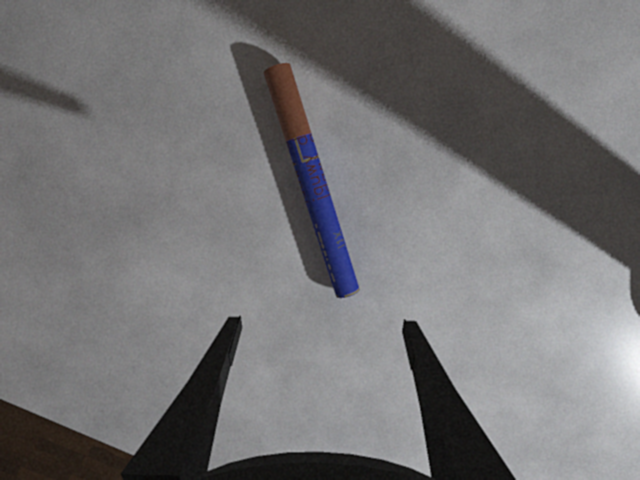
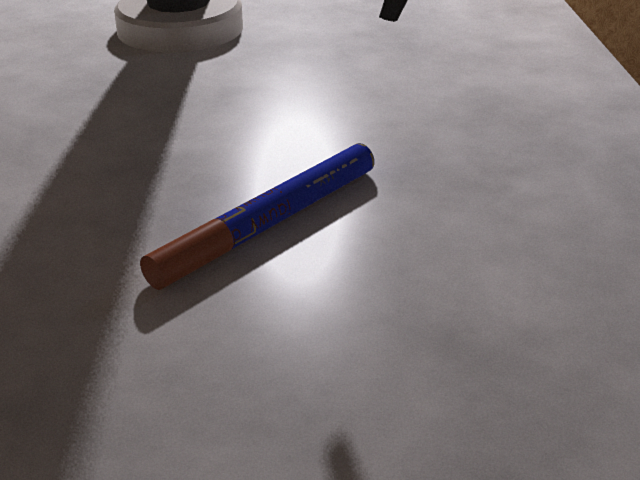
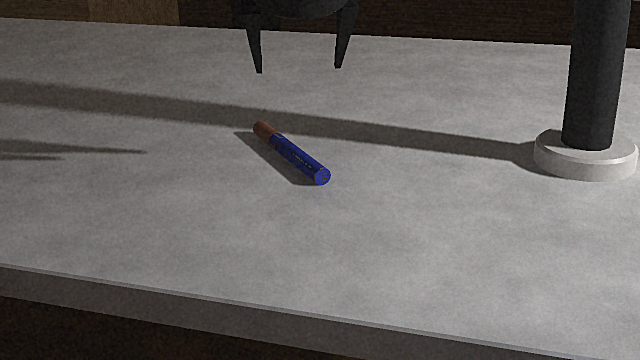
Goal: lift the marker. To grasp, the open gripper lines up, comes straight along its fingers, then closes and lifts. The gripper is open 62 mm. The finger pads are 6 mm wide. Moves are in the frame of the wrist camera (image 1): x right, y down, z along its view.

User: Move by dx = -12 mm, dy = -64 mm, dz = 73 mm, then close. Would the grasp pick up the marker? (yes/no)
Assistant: no

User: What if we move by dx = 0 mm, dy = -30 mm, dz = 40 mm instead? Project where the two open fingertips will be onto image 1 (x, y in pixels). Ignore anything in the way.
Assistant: [258, 242] and [384, 245]

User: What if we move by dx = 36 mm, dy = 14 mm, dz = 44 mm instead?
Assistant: [332, 331] and [456, 334]
